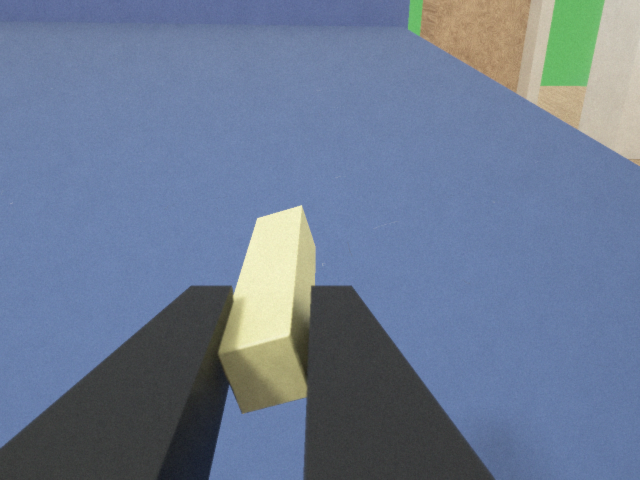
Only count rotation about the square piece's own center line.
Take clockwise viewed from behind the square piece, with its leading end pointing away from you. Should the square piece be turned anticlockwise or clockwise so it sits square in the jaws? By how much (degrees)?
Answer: 17 degrees clockwise
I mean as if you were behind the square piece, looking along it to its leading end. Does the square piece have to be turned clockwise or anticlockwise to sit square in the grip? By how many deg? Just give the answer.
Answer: 17 degrees clockwise
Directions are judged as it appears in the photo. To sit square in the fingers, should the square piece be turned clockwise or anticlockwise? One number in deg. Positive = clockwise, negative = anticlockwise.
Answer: 17
